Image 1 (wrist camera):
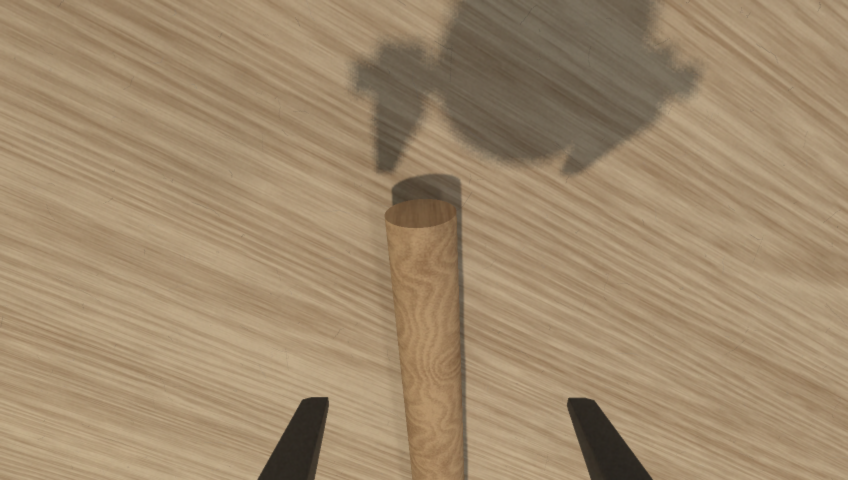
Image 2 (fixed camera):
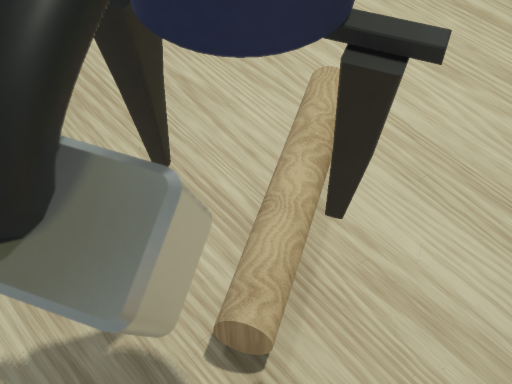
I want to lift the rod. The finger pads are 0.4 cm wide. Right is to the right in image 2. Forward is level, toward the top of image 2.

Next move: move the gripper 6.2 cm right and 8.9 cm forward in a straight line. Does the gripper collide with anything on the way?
No
